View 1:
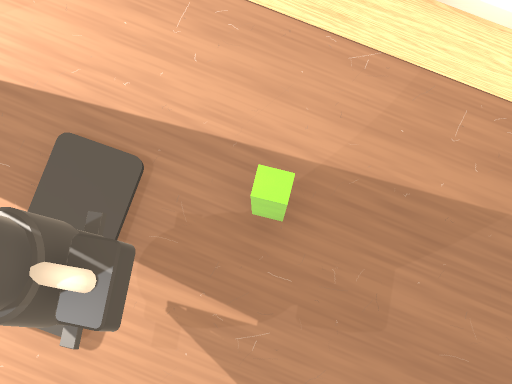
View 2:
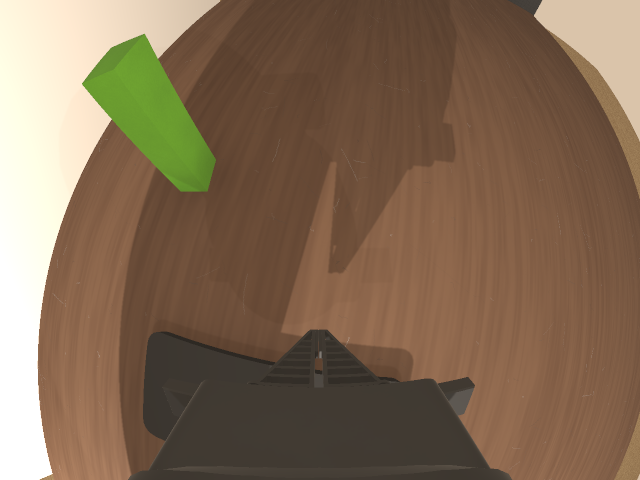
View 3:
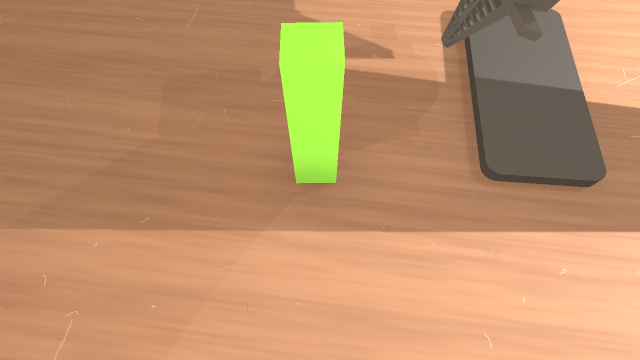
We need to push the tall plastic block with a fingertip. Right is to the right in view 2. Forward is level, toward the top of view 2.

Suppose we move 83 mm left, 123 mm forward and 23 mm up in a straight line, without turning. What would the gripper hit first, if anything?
The tall plastic block
